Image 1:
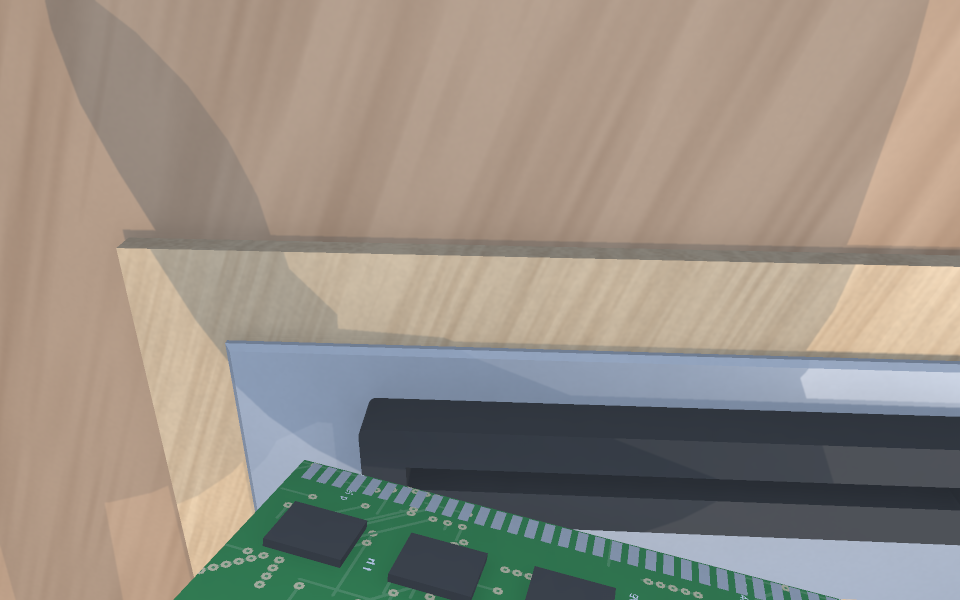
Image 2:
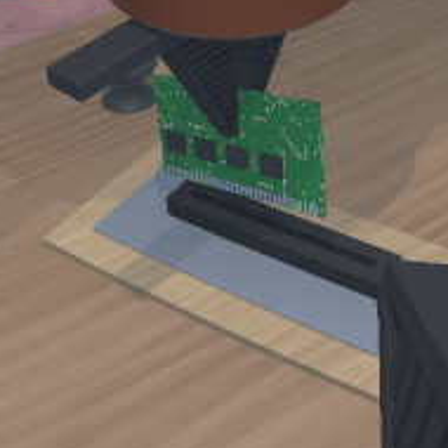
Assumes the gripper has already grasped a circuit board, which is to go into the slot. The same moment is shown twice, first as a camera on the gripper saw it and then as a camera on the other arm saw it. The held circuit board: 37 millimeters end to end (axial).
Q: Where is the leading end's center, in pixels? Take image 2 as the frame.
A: [239, 193]

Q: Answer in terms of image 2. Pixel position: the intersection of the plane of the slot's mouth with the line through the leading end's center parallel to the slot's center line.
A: [240, 212]

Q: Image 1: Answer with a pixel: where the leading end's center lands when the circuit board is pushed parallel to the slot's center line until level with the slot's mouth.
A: [566, 487]

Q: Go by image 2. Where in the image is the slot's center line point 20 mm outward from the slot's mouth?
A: [278, 178]

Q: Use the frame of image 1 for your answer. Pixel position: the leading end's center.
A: [569, 533]

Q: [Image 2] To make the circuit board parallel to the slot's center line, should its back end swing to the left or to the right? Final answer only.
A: right

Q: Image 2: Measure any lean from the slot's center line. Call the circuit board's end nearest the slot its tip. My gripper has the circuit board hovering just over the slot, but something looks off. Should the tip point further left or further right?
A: Further left.

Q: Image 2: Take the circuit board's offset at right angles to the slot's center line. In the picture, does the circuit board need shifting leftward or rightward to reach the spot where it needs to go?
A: It needs shifting rightward.

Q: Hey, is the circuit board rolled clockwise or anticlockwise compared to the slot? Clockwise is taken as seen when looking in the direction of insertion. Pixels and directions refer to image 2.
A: clockwise

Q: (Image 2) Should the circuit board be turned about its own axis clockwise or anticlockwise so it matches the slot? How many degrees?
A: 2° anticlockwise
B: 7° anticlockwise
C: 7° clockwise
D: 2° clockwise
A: B

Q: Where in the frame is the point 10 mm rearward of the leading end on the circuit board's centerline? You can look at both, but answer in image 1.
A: [557, 586]

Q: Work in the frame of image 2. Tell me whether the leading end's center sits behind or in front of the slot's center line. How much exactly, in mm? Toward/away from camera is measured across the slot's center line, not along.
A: behind, 7.7 mm

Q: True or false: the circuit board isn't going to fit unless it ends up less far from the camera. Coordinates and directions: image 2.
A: True

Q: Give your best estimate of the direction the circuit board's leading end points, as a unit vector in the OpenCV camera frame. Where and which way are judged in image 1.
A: [0.24, -0.28, 0.93]

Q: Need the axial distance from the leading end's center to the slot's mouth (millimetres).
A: 8.2 mm

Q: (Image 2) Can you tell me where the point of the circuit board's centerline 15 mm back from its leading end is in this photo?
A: [235, 151]

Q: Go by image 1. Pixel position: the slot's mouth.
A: [681, 488]

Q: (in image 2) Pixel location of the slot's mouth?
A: [278, 226]

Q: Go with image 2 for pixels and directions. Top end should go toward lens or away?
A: toward

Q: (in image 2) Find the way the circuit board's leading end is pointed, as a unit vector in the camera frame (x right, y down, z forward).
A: [0.07, 0.93, 0.36]
